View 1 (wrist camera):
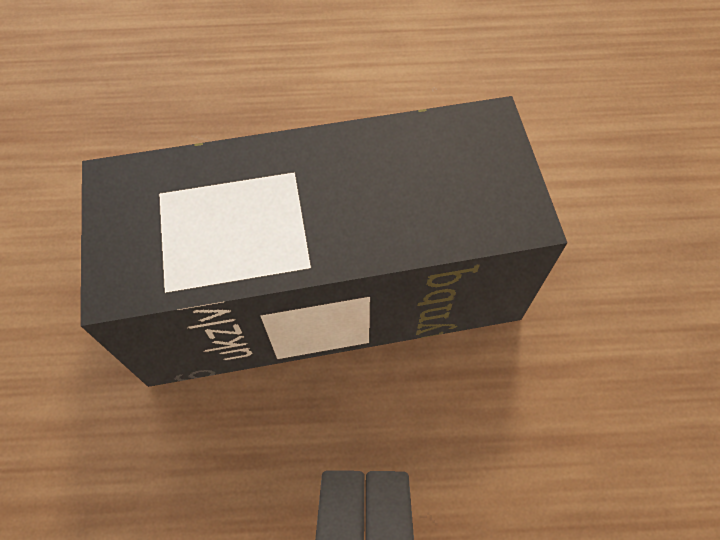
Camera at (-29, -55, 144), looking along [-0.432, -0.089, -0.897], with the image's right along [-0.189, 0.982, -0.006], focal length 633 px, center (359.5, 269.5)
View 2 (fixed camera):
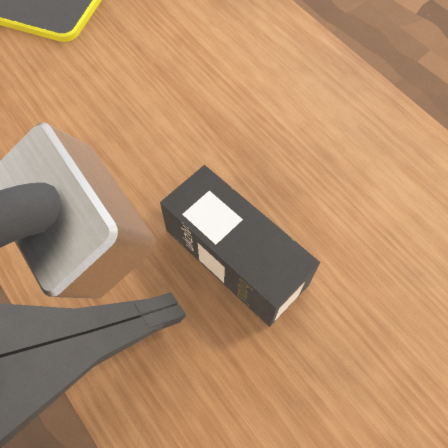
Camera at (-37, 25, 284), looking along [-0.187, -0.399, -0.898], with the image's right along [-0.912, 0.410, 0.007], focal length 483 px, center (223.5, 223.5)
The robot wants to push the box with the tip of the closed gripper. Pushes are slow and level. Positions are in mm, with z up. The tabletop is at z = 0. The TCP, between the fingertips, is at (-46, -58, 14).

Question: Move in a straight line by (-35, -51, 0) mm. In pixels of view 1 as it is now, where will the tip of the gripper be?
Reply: (174, 281)

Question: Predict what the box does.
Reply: It slides, and turns clockwise by about 20° (seen from above).

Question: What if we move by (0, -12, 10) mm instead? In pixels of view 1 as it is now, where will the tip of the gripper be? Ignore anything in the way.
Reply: (302, 463)
